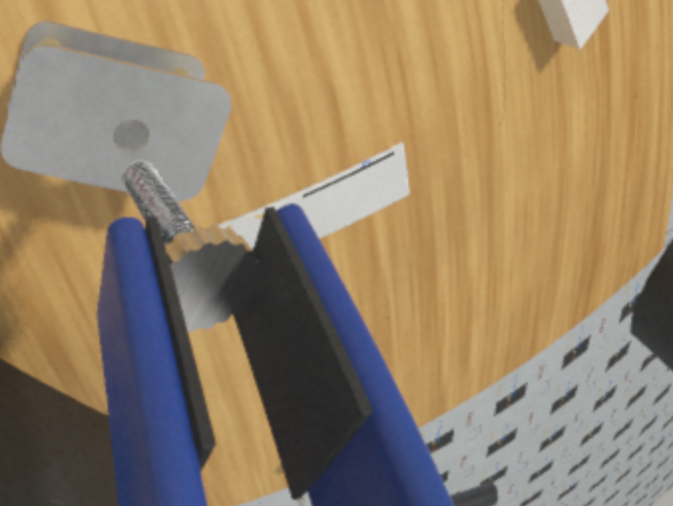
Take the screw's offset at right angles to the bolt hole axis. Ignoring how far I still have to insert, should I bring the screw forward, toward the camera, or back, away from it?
I should bring it forward.
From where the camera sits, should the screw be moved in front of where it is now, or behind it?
in front
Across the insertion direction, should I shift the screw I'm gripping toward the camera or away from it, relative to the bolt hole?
I should shift it toward the camera.
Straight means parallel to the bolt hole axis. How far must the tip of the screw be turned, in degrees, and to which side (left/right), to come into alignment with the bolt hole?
7 degrees, right
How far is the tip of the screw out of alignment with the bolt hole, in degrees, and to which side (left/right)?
7 degrees, left
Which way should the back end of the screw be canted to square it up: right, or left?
It should be canted left.
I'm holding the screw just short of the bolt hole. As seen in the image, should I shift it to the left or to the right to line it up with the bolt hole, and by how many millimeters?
To the right, 0.8 mm
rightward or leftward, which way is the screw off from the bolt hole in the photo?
leftward
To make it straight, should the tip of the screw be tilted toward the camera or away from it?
The tip should be tilted 3° away from the camera.
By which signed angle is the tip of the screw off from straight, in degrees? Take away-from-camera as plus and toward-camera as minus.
-3°
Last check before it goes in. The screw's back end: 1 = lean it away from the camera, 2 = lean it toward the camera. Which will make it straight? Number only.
2
